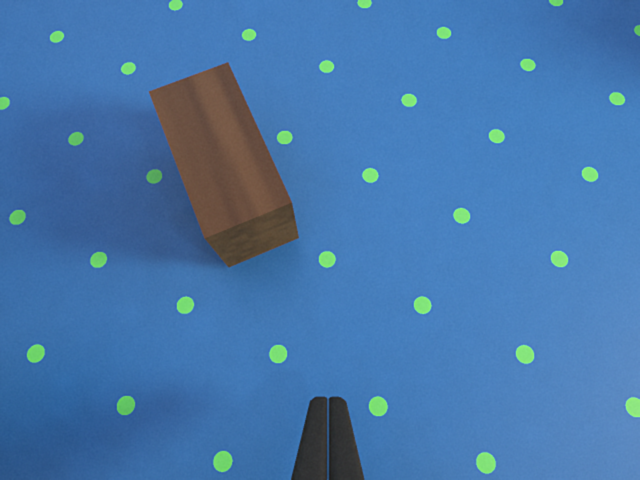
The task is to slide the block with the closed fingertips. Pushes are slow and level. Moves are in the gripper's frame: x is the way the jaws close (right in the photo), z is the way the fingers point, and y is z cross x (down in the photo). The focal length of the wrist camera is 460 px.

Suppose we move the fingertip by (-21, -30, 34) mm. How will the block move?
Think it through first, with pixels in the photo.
The push goes from (328, 405) to (242, 203).
In the photo, it goes mostly up.
The center of mass is at (228, 169). Projected to the push's height, it's at (225, 163).
The push's line passes through the center of mass.
Pushing up, through the center of mass, slides it with almost no turn.
Answer: It slides along with almost no turn.
